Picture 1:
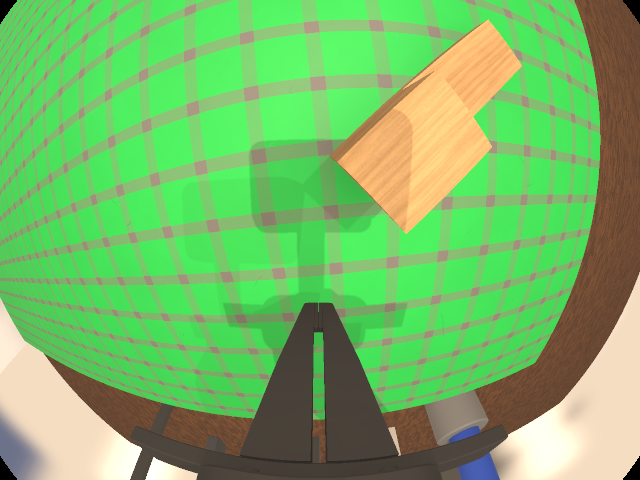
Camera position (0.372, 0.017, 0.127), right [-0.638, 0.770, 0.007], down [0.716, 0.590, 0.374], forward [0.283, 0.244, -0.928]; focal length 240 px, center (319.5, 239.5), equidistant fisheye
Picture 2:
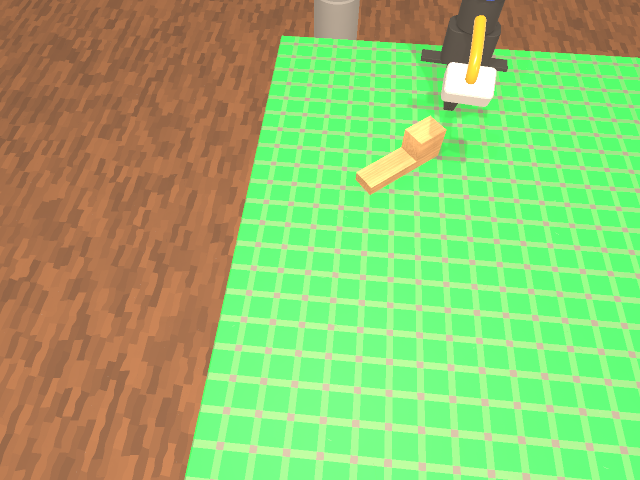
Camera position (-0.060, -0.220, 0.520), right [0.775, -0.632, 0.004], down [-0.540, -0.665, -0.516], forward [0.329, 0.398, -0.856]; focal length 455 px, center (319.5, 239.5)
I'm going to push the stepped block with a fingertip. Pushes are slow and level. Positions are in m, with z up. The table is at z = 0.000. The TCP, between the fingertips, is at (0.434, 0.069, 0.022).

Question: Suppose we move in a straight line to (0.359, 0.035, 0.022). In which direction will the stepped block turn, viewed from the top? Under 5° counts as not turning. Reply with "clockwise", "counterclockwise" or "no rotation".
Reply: clockwise

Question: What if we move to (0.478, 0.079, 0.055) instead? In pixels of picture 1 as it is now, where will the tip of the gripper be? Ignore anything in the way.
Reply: (281, 395)

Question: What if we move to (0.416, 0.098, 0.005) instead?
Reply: (373, 293)

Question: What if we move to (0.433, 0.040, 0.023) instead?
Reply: (275, 275)

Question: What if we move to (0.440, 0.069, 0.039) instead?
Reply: (310, 332)

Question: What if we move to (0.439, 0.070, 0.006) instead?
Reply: (315, 295)
